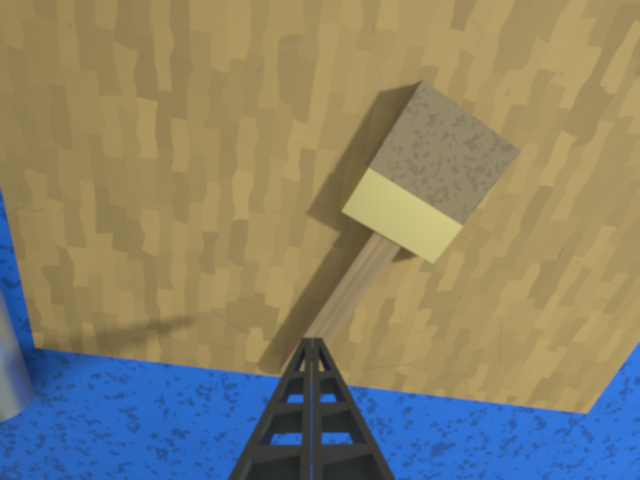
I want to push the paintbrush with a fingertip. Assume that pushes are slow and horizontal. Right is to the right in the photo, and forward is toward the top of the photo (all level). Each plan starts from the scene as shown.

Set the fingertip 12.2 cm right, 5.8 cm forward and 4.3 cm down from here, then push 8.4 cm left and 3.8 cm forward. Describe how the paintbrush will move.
It slides, and turns counterclockwise by about 35° (seen from above).

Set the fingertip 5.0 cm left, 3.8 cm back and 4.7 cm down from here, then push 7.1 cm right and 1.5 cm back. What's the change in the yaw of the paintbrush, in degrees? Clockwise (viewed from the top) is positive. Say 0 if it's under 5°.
-19

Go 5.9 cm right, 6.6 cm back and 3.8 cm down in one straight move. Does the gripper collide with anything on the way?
No

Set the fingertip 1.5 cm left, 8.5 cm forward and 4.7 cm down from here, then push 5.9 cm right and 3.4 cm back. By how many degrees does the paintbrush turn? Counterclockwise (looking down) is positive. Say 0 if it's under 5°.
-14

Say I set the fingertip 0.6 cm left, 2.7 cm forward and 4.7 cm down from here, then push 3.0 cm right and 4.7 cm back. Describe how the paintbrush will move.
It slides, and turns counterclockwise by about 15° (seen from above).

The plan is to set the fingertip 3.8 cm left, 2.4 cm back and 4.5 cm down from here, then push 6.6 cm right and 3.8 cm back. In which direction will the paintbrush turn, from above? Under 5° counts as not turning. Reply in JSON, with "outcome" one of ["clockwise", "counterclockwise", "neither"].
{"outcome": "counterclockwise"}

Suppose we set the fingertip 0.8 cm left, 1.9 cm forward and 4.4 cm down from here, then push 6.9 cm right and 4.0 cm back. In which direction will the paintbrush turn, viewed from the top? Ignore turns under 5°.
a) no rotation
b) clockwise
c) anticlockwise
c

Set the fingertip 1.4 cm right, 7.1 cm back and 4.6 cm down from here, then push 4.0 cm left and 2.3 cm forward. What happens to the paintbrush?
It slides, and turns clockwise by about 15° (seen from above).

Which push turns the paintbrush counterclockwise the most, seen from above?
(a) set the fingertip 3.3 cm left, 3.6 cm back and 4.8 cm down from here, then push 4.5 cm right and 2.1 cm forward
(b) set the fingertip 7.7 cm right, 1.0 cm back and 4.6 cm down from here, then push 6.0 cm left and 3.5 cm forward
(a)

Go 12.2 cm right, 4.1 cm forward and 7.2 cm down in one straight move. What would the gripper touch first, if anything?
The paintbrush
